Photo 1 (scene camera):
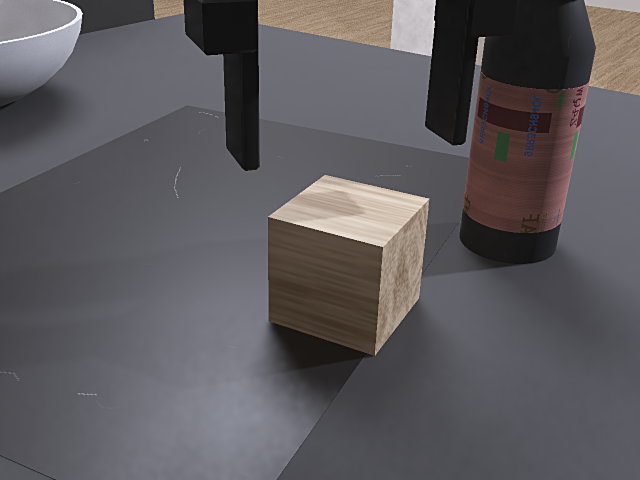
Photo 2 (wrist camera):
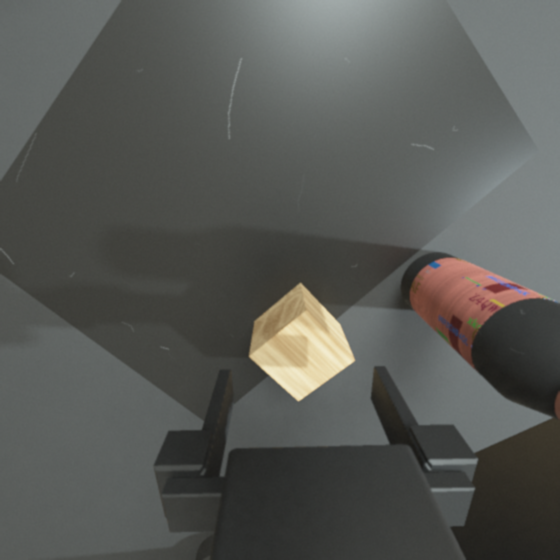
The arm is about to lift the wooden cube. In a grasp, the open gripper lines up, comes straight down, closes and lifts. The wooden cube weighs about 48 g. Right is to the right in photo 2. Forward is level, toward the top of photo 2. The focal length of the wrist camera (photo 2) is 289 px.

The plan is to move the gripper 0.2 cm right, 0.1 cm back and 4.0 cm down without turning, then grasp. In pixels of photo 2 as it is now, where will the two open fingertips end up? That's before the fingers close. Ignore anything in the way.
(246, 342) and (355, 340)

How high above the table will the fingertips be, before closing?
2.5 cm

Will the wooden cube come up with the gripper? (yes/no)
yes
